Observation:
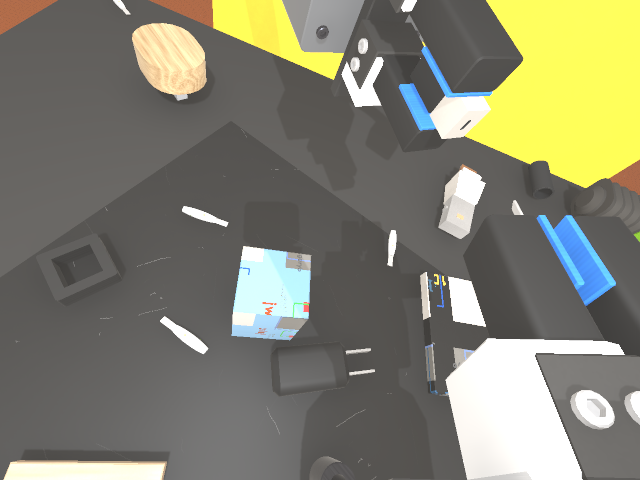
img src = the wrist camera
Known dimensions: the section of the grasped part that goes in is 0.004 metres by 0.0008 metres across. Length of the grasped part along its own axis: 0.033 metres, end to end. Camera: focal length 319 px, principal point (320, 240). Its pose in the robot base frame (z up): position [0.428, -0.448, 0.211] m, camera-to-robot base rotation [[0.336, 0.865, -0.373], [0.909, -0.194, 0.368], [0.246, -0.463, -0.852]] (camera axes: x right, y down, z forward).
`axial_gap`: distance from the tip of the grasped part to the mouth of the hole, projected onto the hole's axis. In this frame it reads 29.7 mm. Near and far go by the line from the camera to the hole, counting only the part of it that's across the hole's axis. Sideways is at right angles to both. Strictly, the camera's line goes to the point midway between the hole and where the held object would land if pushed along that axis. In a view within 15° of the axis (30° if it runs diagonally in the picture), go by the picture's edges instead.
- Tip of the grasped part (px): (513, 204)
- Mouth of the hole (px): (465, 125)
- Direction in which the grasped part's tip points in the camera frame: [0.02, -0.77, 0.63]
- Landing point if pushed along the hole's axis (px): (468, 122)

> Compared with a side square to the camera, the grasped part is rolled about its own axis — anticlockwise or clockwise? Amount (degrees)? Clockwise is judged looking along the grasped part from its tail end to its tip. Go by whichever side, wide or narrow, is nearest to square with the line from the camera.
Can't tell exactly from this view: somewhere between 28° clockwise and 1° anticlockwise. A closer look or another angle would help.

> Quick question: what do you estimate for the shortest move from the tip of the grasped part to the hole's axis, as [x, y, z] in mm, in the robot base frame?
[-0.1, 0.0, -1.4]

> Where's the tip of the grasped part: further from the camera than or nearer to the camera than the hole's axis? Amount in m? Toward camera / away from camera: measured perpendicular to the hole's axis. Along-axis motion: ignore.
0.0008 m nearer

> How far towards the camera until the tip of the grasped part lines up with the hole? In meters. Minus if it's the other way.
-0.0008

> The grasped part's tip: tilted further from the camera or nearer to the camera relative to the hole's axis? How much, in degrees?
29° further

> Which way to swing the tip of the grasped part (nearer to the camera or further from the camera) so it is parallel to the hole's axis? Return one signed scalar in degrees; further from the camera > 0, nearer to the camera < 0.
-29

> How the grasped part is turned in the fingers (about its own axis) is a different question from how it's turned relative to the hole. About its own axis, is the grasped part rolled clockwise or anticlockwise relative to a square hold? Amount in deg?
Can't tell exactly from this view: probably between 2° clockwise and 27° anticlockwise. A closer look or another angle would help.

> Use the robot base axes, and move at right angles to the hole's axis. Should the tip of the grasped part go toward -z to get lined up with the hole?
Yes

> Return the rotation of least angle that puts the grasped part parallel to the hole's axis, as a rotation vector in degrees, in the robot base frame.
[2, 16, 24]

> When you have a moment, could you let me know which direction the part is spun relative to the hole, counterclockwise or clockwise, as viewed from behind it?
Counterclockwise

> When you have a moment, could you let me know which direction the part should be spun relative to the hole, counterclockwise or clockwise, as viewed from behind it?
Clockwise
